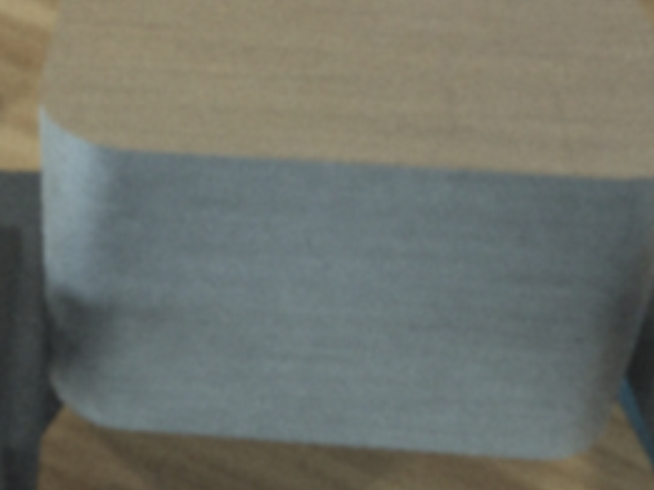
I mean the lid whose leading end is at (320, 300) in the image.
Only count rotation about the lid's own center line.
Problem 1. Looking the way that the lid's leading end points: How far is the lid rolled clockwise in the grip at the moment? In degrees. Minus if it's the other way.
4

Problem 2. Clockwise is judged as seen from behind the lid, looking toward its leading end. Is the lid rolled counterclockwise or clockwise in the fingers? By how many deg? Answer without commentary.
clockwise, 4 deg

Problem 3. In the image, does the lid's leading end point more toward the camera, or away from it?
away

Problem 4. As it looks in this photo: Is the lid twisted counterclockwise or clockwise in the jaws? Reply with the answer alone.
clockwise

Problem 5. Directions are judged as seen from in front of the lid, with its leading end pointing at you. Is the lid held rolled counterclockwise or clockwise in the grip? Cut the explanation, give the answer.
counterclockwise
